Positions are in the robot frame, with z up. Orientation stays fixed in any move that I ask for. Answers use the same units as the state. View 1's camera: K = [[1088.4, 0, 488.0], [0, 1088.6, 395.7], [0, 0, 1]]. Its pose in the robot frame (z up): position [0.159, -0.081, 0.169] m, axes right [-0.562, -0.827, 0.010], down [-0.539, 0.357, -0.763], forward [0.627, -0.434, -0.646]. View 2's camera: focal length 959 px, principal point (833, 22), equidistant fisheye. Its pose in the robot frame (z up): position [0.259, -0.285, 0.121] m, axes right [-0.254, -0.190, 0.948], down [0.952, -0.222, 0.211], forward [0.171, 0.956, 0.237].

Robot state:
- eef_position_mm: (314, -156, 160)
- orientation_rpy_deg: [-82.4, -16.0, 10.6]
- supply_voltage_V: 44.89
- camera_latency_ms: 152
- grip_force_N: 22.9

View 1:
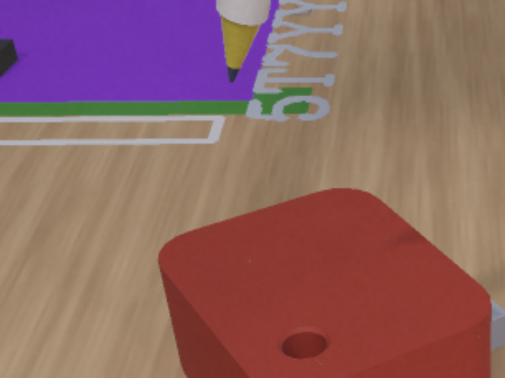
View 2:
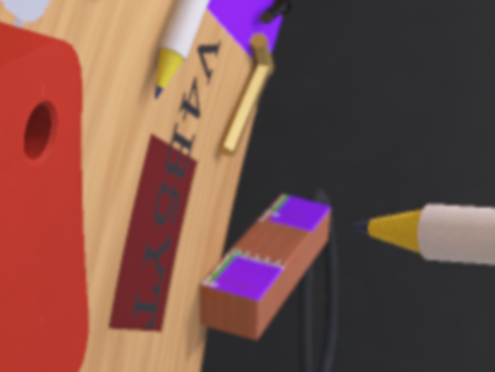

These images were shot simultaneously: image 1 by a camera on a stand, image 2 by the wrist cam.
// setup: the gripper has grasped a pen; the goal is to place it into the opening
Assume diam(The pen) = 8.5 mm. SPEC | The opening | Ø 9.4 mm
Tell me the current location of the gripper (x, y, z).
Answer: (314, -156, 160)
